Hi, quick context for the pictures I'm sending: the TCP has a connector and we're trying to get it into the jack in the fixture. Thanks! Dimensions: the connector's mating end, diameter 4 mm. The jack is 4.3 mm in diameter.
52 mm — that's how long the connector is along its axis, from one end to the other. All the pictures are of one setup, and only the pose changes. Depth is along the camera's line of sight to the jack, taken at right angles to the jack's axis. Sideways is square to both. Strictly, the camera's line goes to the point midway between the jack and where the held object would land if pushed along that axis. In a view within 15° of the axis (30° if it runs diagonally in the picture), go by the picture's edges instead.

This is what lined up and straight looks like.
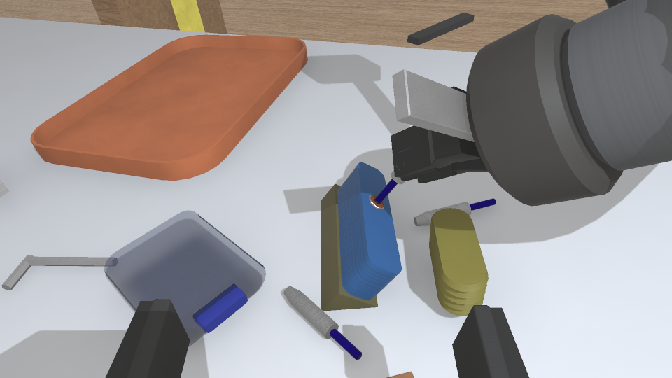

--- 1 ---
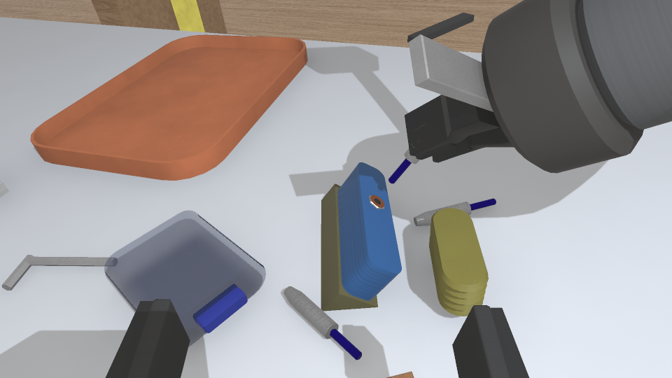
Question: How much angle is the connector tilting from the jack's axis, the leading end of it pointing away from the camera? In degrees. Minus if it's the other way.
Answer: 0

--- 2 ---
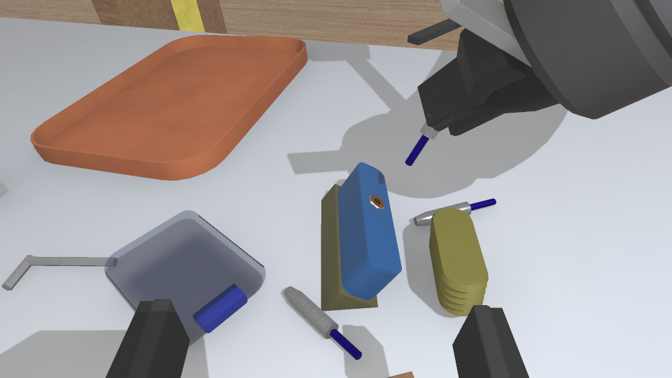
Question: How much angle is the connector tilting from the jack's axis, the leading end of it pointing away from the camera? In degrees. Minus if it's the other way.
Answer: -6

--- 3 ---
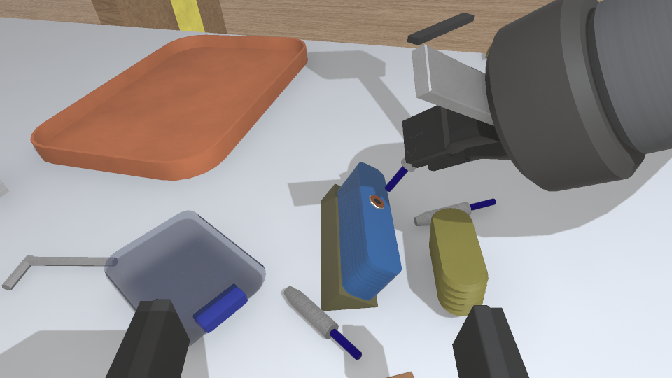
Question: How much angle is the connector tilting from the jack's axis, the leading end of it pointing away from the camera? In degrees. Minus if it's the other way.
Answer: 0

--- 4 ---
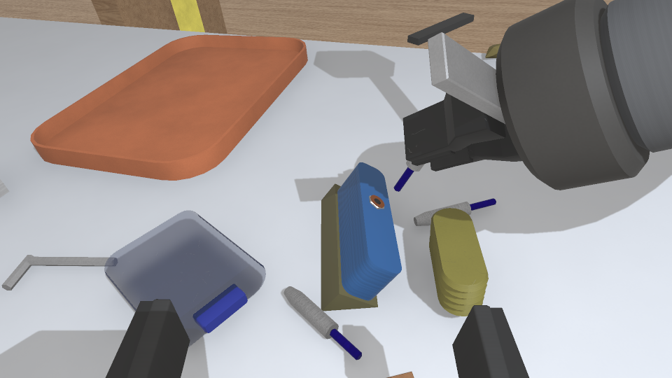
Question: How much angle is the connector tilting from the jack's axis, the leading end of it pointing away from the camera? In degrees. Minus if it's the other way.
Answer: +7

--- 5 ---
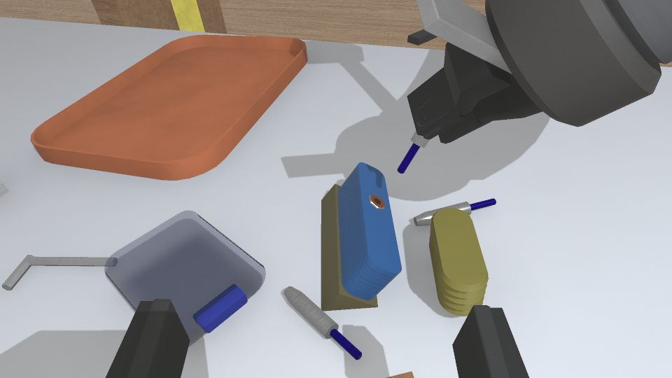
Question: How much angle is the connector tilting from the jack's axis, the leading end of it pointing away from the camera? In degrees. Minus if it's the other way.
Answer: -6
